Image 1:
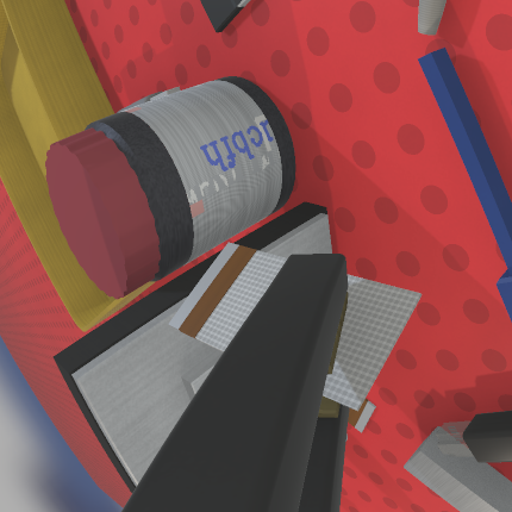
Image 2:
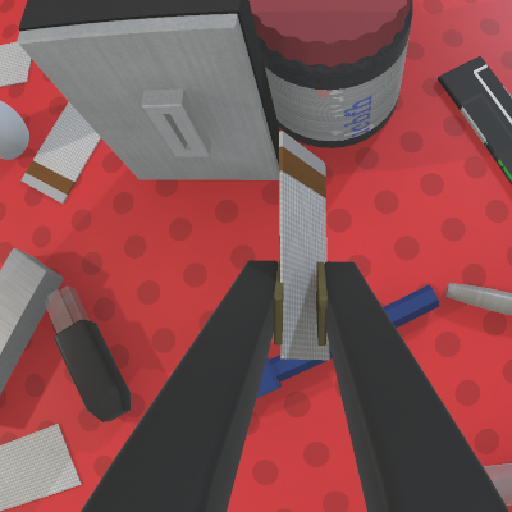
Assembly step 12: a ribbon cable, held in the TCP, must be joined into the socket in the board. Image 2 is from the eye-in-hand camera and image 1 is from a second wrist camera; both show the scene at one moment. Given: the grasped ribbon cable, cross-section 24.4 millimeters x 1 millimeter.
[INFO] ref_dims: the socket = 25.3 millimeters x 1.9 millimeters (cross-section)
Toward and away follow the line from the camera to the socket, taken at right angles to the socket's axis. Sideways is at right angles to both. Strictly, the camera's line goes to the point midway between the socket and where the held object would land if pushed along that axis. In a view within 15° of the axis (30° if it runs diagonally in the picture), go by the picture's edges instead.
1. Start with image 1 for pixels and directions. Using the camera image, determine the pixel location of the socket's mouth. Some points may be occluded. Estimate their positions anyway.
[240, 364]
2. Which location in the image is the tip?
[199, 283]
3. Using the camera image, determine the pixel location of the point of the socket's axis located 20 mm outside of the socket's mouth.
[290, 390]
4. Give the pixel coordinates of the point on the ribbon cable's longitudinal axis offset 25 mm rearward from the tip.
[275, 310]
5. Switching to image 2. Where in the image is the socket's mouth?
[178, 134]
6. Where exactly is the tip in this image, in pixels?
[303, 148]
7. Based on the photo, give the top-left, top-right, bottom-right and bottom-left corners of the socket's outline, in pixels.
[162, 114], [169, 114], [191, 151], [185, 151]
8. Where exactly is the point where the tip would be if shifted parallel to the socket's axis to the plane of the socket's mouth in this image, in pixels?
[305, 116]
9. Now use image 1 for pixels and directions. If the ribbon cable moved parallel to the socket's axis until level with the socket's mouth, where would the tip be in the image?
[177, 272]
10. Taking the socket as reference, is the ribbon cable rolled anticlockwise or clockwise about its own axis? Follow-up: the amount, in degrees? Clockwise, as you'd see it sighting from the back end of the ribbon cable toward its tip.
23° anticlockwise
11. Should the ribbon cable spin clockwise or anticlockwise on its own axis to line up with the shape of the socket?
Clockwise
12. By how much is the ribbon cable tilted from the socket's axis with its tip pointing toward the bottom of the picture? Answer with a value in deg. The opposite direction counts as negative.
3
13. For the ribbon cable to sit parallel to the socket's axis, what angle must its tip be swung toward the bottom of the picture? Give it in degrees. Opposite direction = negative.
-3
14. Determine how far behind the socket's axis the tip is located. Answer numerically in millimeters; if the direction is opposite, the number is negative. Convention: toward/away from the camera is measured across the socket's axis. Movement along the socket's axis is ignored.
-36.4
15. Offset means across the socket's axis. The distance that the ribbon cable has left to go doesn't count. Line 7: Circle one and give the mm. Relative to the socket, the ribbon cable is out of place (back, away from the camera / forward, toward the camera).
Forward, toward the camera, 36.4 mm
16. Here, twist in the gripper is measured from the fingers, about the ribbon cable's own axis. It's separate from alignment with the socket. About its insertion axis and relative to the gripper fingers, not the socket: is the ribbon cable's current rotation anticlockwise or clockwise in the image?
anticlockwise
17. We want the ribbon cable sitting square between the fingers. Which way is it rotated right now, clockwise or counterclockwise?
Right now it's rotated counterclockwise, by 27°.
